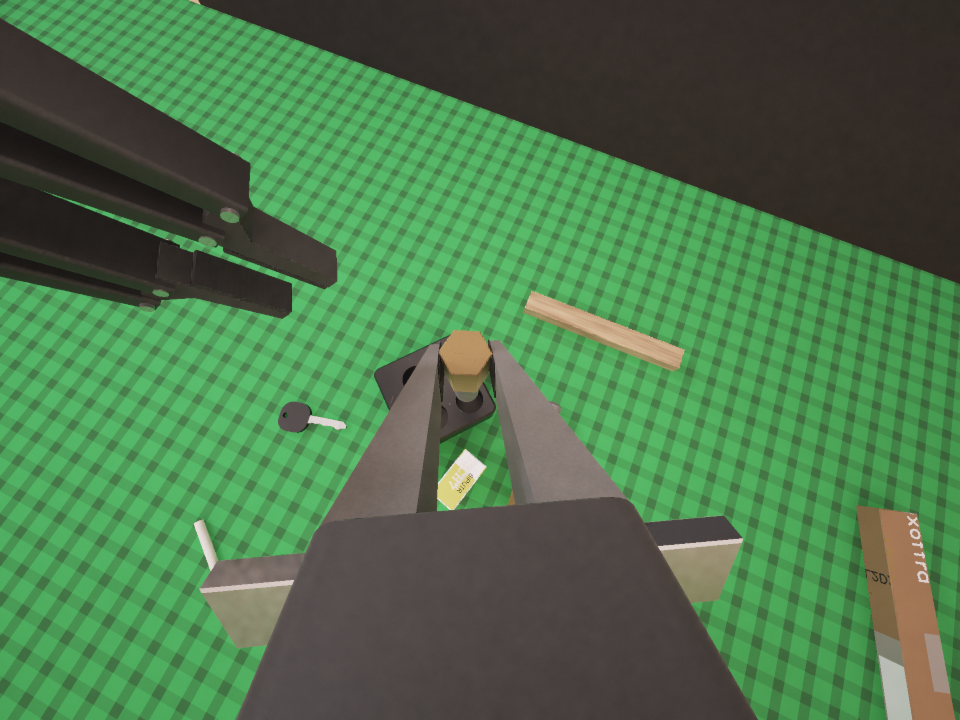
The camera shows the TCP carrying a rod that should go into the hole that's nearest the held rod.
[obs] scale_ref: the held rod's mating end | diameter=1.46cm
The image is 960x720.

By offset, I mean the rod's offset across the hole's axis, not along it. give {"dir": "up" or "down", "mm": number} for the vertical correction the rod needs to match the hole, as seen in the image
{"dir": "down", "mm": 2.0}
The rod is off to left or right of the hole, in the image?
Left
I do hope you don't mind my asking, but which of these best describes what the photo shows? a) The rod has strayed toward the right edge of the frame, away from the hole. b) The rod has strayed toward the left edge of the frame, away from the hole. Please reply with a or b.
b
